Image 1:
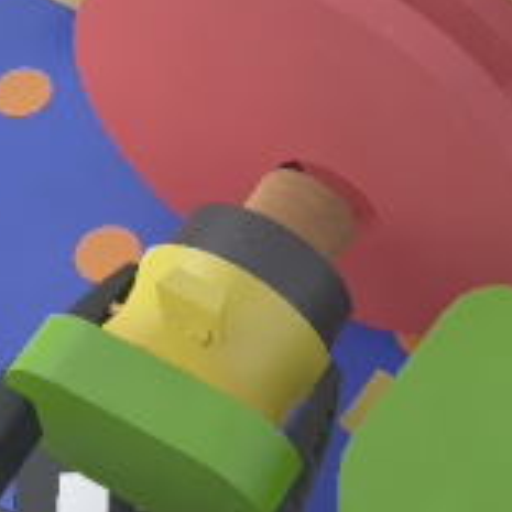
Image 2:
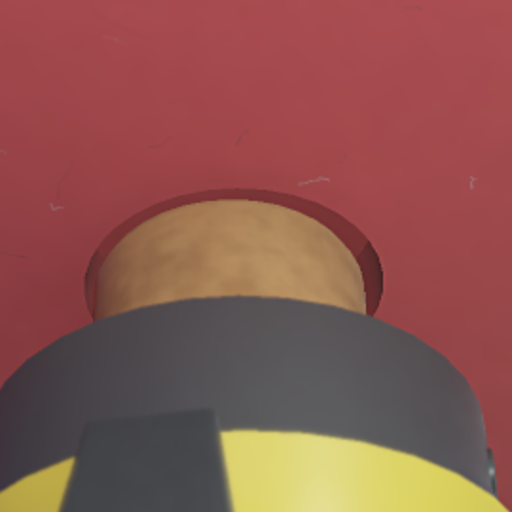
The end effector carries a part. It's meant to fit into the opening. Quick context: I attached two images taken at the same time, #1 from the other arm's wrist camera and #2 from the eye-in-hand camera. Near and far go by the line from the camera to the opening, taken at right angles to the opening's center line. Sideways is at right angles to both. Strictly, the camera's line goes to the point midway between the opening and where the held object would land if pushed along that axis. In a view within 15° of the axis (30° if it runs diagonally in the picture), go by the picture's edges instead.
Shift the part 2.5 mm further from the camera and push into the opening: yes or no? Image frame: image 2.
Yes. It's already straight, so go ahead.
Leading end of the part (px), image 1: (310, 204)
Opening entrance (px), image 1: (327, 203)
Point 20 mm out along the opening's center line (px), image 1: (270, 288)
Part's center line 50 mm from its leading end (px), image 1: (155, 437)
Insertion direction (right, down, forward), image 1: [0.44, -0.63, 0.63]
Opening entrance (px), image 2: (233, 291)
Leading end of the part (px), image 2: (228, 287)
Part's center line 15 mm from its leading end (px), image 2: (232, 456)
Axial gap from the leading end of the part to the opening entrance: 1.7 mm
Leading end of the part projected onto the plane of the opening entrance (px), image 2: (228, 269)
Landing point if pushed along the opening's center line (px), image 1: (315, 197)
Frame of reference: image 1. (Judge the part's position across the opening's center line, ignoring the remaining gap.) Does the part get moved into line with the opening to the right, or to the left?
right
